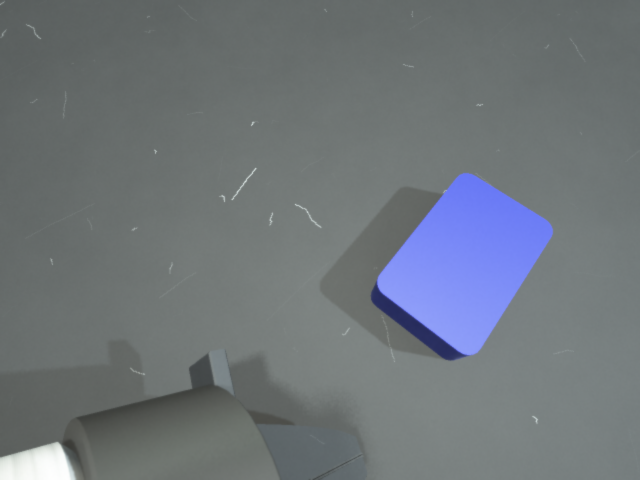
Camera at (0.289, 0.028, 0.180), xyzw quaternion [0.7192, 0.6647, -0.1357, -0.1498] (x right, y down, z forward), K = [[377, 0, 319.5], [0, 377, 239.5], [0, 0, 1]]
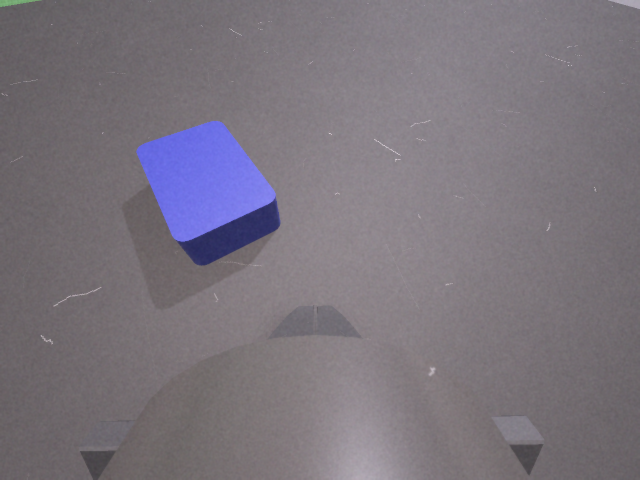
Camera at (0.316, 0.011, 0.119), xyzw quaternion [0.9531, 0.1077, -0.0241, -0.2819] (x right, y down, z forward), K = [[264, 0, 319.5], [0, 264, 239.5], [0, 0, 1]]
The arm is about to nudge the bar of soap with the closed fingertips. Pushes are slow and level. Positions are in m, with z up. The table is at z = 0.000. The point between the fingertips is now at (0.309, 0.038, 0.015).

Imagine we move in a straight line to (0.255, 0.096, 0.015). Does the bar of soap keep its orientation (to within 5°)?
No.
